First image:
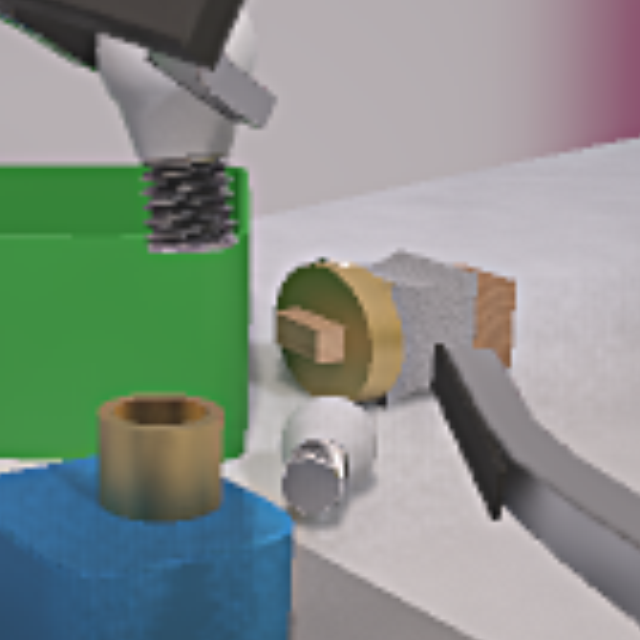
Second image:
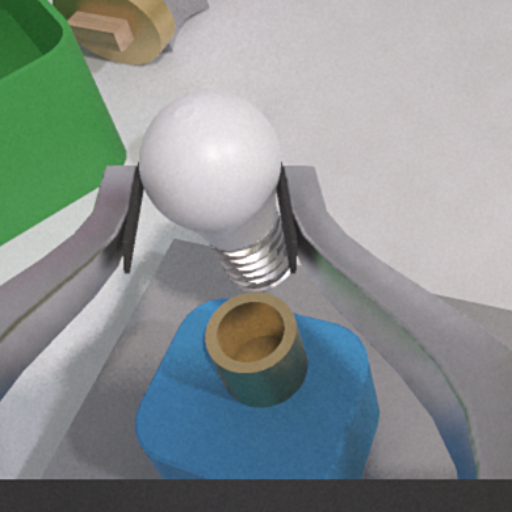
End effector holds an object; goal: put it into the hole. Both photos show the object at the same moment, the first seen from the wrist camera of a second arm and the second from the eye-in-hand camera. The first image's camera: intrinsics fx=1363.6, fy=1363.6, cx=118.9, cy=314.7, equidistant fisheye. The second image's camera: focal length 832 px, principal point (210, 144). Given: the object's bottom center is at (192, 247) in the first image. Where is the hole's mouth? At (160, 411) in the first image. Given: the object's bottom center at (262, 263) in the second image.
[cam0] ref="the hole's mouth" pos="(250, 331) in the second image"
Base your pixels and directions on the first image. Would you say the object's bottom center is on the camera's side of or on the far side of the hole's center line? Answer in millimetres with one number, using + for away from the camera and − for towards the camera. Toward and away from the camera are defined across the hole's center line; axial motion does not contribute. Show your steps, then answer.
The first image: bottom at (192, 247), hole at (160, 411)
The second image: bottom at (262, 263), hole at (250, 331)
Let g be the gap along the axis, d the offset away from the first image's camera, and s the offset to the right in the first image
s ≈ 4.7 mm
In the first image it looks 24.2 mm out along the axis: 0.96 g + 0.3 d = 24.2
In the second image it looks 10.7 mm out along the axis: 0.57 g + 0.79 d + 0.24 s = 10.7
Solving: g = 27.7 mm, d = -7.8 mm
=> -7.8

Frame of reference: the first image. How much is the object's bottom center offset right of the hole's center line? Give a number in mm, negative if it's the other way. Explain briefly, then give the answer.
Bottom at (192, 247), hole at (160, 411)
Gap along the axis ≈ 27.8 mm
Pushed straight in, it lands at (190, 426)
Its miss has a component of 29.9 px right
Scale that way ≈ 6.42 px/mm
Offset = 29.9 / 6.42 = 4.7 mm
=> 4.7

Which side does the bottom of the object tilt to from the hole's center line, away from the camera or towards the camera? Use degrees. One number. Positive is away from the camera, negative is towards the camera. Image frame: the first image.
-3

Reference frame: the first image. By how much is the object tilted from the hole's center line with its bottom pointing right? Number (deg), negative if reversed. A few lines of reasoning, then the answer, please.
Bottom at (192, 247)
20 mm back along its center line: (181, 113)
If it were straight, that would be at (192, 113)
The difference has a component of 11.3 px left
At about 6.84 px/mm, that's 11.3 / 6.84 = 1.7 mm
Its rear end leans asin(1.7 / 20) = 5° that way, so its bottom points right
=> 5
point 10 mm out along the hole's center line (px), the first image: (160, 350)
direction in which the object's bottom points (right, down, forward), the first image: [0.08, 0.98, 0.17]
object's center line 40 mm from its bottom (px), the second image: (186, 115)
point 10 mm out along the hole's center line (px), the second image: (240, 305)
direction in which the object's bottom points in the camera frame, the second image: [0.34, 0.67, 0.66]
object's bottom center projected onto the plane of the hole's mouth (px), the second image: (288, 341)
